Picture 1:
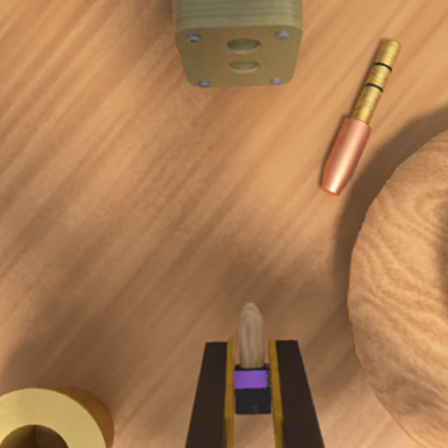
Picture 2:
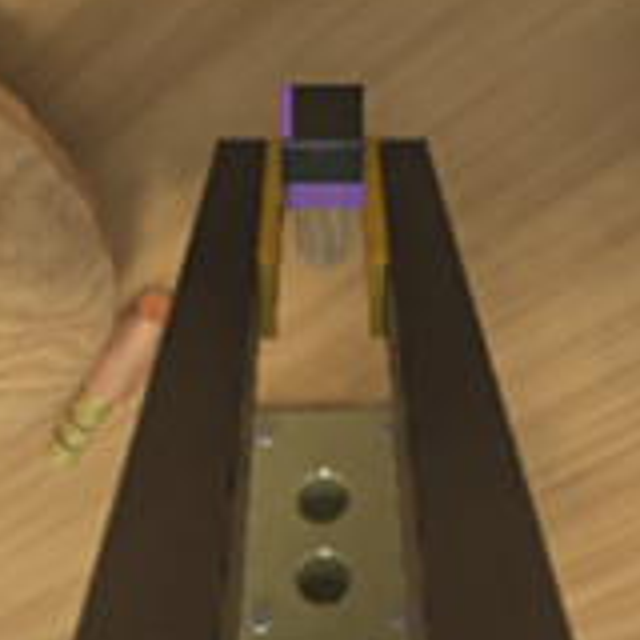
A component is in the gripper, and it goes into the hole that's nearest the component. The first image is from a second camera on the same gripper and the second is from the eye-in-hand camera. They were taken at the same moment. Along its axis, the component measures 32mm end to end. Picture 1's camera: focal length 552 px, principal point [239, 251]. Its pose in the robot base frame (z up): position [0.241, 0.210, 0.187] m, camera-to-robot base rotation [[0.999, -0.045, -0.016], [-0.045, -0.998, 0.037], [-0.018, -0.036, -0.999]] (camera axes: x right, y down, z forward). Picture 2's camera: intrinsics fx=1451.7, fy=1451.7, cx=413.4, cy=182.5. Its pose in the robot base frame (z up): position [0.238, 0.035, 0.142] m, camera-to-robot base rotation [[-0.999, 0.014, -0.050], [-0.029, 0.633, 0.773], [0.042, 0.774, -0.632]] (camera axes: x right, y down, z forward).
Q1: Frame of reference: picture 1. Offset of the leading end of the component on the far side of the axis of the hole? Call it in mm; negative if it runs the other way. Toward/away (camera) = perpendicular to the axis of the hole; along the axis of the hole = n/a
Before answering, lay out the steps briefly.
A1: Picture 1: tip at [250, 302], hole at [243, 66]
Picture 2: tip at [323, 264], hole at [323, 497]
Let g be the gap along the axis, d the offset away from picture 1's camera, and s the offset to the right in picture 1
s ≈ -0.1 mm
In picture 1 it looks 66.7 mm out along the axis: 0.94 g + 0.35 d = 66.7
In picture 2 it looks 31.9 mm out along the axis: 0.46 g + 0.89 d = 31.9
Solving: g = 71.3 mm, d = -1.0 mm
So: -1.0
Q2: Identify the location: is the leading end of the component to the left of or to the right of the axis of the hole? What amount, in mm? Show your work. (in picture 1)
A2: Tip at [250, 302], hole at [243, 66]
Gap along the axis ≈ 71.6 mm
Pushed straight in, it lands at [243, 65]
Its miss has a component of 0.5 px to the left
Scale that way ≈ 3.29 px/mm
Offset = 0.5 / 3.29 = 0.2 mm
So: 0.2 mm left
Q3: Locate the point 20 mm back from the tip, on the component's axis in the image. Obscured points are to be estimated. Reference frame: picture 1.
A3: [252, 370]
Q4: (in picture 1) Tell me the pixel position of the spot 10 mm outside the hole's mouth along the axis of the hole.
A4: [244, 99]
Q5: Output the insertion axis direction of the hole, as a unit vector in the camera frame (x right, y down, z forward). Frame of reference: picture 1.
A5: [-0.03, -1.00, 0.04]
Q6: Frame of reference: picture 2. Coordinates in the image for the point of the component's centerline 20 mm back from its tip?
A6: [322, 173]
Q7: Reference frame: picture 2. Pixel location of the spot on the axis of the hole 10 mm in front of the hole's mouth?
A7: [323, 470]
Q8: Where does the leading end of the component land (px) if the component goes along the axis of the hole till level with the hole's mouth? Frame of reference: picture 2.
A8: [324, 501]
